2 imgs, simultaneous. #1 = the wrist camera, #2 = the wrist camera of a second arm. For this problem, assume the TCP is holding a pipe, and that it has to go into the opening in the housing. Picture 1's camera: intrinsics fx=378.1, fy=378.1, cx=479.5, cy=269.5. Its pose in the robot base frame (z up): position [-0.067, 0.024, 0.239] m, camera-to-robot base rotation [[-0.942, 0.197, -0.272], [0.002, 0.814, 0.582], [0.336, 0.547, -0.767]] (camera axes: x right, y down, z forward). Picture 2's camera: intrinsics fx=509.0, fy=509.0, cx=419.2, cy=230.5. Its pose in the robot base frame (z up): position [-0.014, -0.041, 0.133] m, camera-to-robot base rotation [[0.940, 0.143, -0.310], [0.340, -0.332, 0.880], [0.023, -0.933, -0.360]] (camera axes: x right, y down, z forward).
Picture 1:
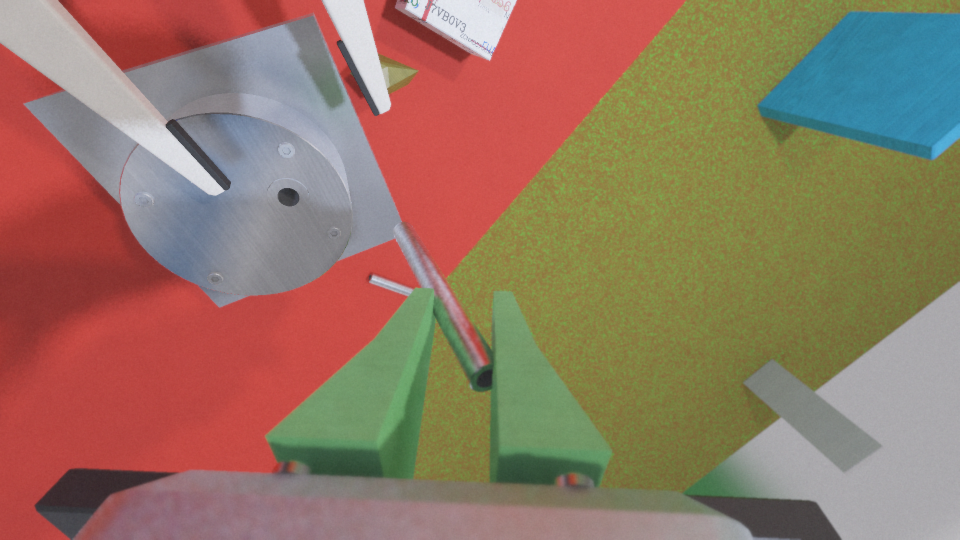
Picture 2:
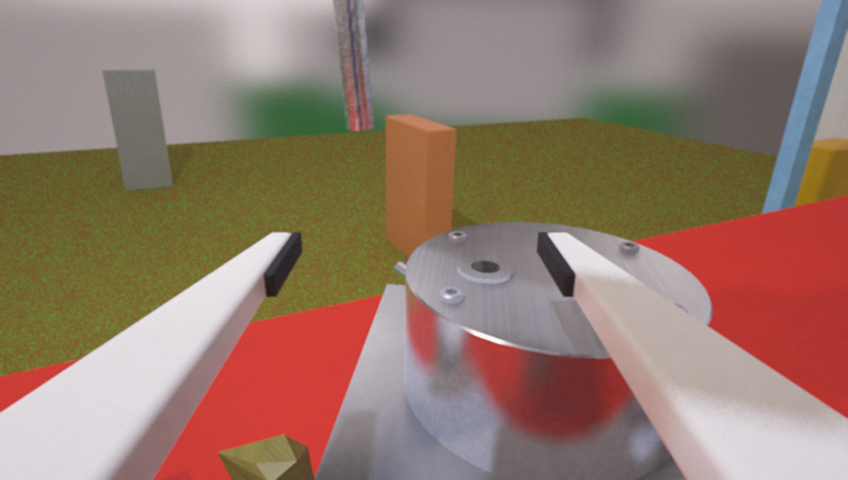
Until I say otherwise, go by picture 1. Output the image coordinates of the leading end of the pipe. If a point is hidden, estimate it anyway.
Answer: [403, 231]
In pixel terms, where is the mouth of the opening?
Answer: [288, 197]
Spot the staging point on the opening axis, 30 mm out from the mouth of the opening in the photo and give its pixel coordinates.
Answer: [284, 229]
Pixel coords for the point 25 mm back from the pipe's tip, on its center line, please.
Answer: [419, 259]
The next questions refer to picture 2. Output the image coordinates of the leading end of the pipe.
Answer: [360, 127]
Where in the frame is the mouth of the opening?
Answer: [485, 266]
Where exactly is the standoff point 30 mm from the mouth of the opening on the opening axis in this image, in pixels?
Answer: [493, 165]
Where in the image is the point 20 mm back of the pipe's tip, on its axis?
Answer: [353, 57]
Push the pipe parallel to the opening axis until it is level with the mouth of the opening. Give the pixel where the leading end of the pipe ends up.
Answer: [362, 238]
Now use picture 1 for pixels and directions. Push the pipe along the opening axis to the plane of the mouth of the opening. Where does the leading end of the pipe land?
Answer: [389, 195]
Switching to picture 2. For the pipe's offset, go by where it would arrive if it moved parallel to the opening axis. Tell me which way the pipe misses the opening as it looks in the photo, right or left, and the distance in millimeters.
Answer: Left, 38.0 millimeters
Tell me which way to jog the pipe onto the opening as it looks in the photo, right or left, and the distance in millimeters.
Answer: Right, 38.0 millimeters
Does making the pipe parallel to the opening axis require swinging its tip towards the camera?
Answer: Yes
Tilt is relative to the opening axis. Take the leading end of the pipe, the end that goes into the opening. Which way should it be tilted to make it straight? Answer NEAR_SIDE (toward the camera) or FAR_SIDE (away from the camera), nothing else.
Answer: NEAR_SIDE
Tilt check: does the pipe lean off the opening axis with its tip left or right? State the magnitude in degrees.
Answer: 4° right
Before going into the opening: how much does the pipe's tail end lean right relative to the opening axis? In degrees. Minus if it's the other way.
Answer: -4
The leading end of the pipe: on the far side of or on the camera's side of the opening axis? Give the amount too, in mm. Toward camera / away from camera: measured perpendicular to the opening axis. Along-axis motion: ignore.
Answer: 19.1 mm to the far side
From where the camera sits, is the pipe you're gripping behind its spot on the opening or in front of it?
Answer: Behind
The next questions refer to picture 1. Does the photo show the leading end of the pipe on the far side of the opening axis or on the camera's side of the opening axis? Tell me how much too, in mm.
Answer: 2.1 mm to the far side
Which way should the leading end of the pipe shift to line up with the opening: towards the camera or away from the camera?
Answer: Towards
